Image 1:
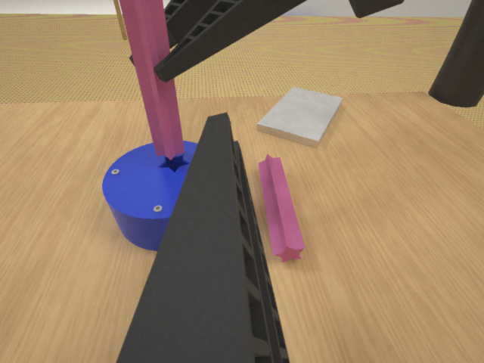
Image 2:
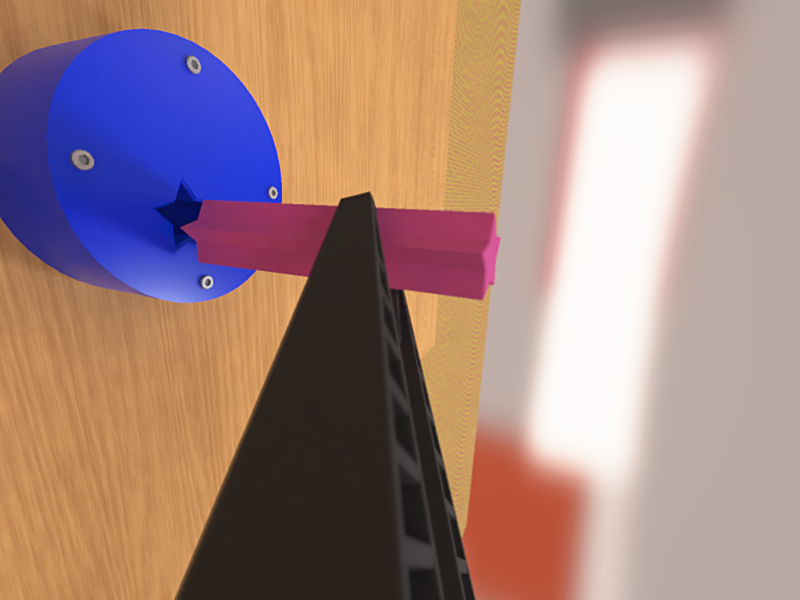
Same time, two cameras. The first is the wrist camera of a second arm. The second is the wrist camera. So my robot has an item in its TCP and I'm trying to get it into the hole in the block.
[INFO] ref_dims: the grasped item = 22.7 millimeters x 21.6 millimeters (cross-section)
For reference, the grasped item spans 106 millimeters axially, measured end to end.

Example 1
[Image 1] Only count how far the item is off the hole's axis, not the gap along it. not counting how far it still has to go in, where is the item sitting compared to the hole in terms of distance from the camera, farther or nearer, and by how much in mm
farther, 5.8 mm

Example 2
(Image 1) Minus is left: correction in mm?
1.2 mm

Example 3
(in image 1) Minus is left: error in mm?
-1.2 mm

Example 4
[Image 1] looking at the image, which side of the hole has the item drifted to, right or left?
left
